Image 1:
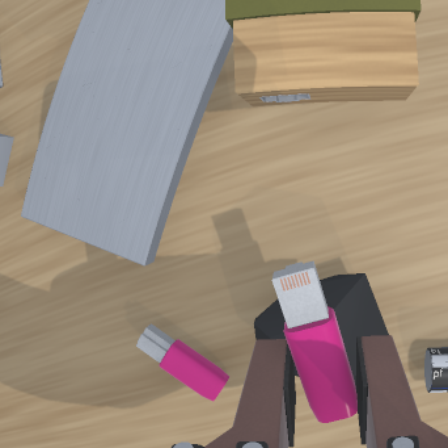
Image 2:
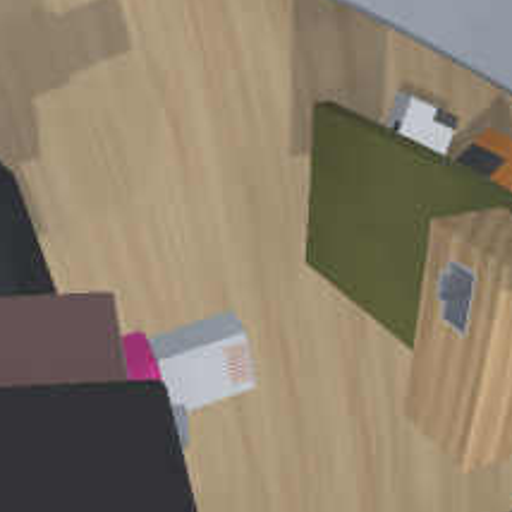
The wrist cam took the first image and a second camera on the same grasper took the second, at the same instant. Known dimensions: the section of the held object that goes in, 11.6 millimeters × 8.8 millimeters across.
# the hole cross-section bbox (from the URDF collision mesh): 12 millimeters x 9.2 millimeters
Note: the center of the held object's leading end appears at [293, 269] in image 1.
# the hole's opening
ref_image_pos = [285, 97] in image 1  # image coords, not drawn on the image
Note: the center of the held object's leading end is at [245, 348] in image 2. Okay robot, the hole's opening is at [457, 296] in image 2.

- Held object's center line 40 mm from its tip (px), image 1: [331, 391]
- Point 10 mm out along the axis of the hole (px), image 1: [287, 134]
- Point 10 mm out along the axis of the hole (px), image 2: [416, 306]
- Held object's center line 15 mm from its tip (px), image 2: [158, 377]
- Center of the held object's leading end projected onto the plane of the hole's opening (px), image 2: [461, 299]
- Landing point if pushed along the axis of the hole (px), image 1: [284, 97]
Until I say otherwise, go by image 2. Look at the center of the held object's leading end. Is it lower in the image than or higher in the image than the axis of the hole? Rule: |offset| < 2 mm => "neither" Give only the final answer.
neither
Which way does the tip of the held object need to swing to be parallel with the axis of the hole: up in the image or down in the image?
Down
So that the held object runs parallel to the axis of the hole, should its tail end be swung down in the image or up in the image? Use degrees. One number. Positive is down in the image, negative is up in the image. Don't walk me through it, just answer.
-6
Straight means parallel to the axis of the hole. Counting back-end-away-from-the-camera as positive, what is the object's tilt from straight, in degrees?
14 degrees
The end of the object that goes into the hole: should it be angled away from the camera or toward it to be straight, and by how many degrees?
Away from the camera, 14°
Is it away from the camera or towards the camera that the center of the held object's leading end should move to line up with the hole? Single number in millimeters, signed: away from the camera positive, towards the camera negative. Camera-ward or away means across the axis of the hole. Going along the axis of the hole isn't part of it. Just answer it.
1
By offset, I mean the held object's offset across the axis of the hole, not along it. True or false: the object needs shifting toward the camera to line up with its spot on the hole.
False
